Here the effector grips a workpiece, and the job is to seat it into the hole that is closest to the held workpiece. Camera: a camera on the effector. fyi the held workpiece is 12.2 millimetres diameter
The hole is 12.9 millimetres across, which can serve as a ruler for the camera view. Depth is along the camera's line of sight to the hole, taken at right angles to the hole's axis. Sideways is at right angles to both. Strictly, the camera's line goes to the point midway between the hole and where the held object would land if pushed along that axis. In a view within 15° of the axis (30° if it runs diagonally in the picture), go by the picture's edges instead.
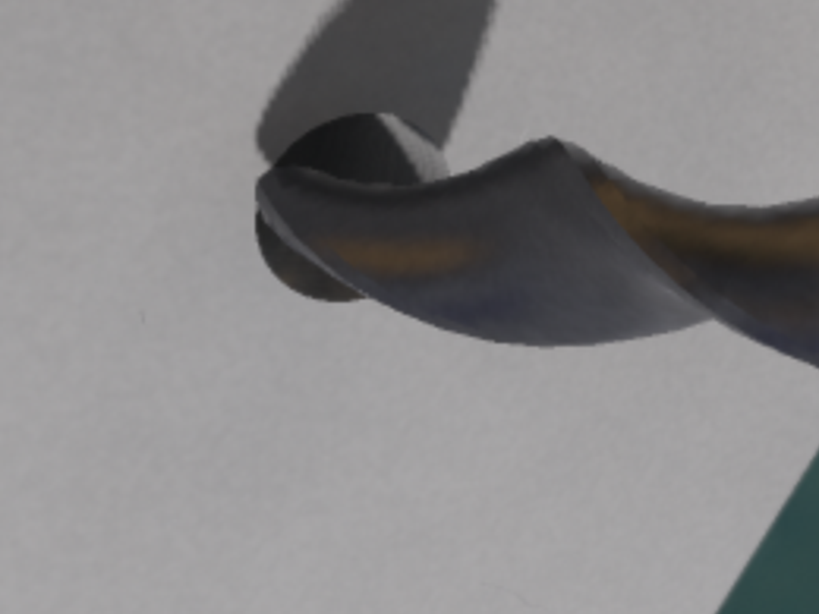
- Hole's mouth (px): (357, 208)
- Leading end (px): (335, 225)
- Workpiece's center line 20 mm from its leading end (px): (546, 241)
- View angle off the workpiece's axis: 34°
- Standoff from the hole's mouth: 2.4 mm
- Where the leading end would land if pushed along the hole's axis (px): (318, 213)
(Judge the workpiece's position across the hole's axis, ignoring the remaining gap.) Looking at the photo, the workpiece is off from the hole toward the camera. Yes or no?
Yes
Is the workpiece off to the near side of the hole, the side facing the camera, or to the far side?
near
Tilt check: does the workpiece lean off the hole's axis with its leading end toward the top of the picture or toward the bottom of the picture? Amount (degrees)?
18° down
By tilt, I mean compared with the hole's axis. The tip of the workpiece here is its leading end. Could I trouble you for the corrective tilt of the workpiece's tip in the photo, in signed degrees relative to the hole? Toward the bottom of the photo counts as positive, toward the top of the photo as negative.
-18°
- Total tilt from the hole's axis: 18°
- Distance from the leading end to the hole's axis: 2.5 mm
